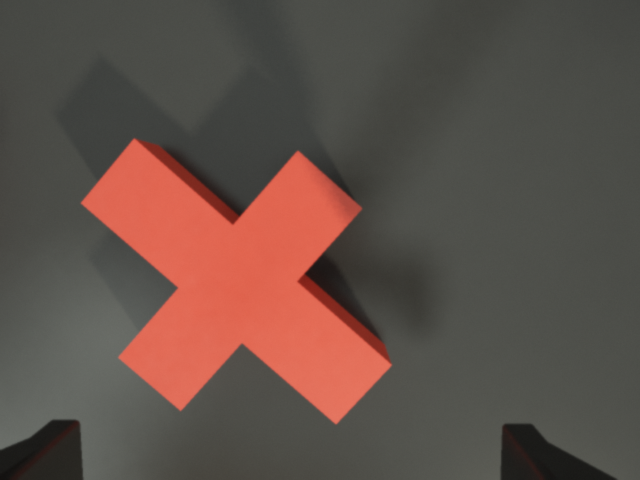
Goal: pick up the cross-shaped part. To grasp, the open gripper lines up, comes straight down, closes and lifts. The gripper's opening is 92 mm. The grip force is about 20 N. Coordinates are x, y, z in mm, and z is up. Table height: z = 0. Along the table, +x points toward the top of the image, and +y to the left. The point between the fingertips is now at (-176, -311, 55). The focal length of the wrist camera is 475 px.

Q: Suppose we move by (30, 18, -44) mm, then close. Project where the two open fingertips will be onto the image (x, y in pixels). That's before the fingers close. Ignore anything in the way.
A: (96, 280) and (393, 280)

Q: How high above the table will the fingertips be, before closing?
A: 11 mm

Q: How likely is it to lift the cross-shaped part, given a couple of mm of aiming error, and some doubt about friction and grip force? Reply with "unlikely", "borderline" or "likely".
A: likely

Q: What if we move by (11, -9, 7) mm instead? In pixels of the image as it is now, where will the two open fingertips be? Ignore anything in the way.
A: (106, 418) and (561, 421)

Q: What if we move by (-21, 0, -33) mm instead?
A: (144, 458) and (458, 462)

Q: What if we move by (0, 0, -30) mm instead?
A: (138, 394) and (462, 396)
